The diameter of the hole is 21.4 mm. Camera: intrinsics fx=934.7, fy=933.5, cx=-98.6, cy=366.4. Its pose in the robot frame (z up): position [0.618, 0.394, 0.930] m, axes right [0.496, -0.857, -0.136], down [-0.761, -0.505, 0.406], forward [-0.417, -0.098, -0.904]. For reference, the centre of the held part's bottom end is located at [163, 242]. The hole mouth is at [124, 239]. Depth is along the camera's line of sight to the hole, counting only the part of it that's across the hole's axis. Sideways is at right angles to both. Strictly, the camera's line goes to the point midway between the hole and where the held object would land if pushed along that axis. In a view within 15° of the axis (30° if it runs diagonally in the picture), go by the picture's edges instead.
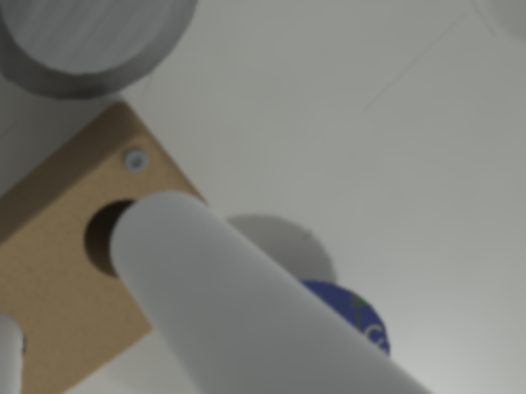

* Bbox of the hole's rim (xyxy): [83, 199, 167, 278]
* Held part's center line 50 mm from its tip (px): [253, 343]
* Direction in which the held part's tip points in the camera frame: [0.01, -0.40, 0.92]
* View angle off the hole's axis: 17 degrees
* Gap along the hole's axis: 0.0696 m
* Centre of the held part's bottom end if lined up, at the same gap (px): [153, 340]
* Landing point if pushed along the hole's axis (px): [131, 164]
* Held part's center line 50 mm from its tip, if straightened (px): [205, 346]

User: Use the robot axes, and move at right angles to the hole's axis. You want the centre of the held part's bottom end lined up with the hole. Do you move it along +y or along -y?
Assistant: -y

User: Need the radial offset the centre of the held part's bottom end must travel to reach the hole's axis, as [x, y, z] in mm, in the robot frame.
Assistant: [-16.9, -10.2, 0.0]

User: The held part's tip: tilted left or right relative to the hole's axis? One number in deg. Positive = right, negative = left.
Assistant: -7

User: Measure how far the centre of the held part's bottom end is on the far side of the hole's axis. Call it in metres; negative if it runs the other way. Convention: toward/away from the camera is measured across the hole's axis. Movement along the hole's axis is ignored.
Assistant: -0.0183

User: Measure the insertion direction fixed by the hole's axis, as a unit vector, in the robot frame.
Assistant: [0.00, 0.00, -1.00]

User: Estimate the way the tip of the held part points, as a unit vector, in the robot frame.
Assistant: [-0.07, 0.10, -0.99]
